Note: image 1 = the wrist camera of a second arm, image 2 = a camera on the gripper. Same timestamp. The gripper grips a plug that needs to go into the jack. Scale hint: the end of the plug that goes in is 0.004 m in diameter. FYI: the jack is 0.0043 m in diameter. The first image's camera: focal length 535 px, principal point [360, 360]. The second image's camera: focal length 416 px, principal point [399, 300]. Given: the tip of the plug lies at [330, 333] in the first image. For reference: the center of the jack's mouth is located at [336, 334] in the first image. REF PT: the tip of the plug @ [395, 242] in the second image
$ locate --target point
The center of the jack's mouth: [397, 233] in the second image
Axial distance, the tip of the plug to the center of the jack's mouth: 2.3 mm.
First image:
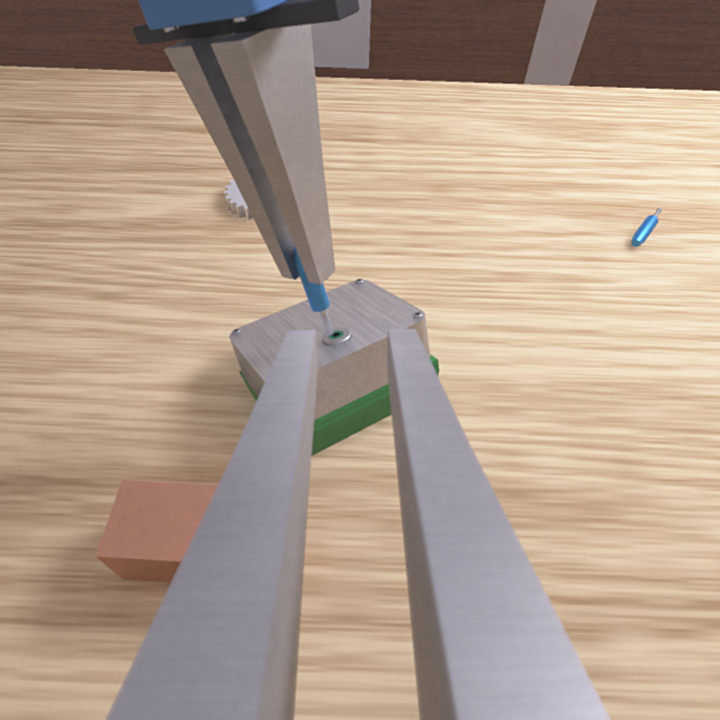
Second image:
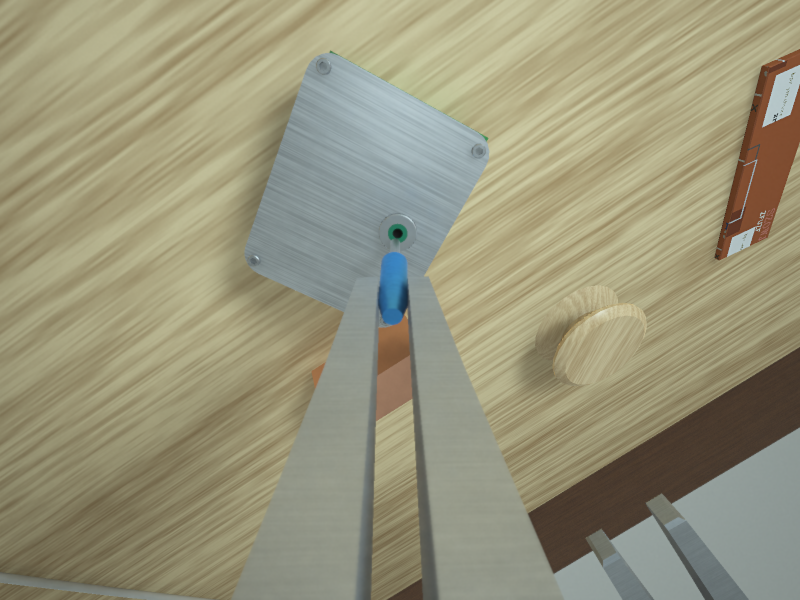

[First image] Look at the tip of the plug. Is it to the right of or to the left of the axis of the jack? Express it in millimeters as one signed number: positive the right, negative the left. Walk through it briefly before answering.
Leading end at [330, 333], jack at [336, 334]
Gap along the axis ≈ 2.3 mm
Pushed straight in, it lands at [331, 337]
Its miss has a component of 5.4 px to the left
Scale that way ≈ 1.92 px/mm
Offset = 5.4 / 1.92 = 2.8 mm
So: -2.8

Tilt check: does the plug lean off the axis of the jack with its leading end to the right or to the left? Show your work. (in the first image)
Leading end at [330, 333]
30 mm back along its center line: [313, 286]
If it were straight, that would be at [317, 281]
The difference has a component of 4.6 px to the left
At about 2.07 px/mm, that's 4.6 / 2.07 = 2.2 mm
Its tail end leans asin(2.2 / 30) = 4° that way, so its leading end points to the right
So: right

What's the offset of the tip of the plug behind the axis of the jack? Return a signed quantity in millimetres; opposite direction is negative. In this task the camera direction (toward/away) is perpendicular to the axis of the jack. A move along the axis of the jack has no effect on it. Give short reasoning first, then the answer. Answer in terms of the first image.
The first image: leading end at [330, 333], jack at [336, 334]
The second image: leading end at [395, 242], jack at [397, 233]
Let g be the gap along the axis, d the offset away from the first image's camera, and s the offset to the right in the first image
s ≈ -2.8 mm
In the first image it looks 1.2 mm out along the axis: 0.87 g + 0.49 d = 1.2
In the second image it looks -0.4 mm across the axis (right is positive): -0.79 d + 0.61 s = -0.4
Solving: g = 2.3 mm, d = -1.7 mm
So: -1.7

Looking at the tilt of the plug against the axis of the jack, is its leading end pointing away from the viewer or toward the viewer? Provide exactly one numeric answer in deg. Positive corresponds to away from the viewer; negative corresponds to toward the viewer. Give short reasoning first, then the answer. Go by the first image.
If it were straight, the plug would be seen about 61° from end-on
It's seen about 54° from end-on
Its tail end leans 61 - 54 = 7° toward the viewer, so its leading end points away from the viewer
So: 7
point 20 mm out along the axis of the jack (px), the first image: [327, 300]
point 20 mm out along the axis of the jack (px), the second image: [395, 248]
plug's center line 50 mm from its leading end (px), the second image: [392, 313]
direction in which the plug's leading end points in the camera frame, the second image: [0.01, -0.56, 0.83]
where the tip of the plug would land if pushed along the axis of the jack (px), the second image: [395, 240]

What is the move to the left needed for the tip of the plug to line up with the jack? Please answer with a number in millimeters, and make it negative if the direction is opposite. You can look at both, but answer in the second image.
-0.4
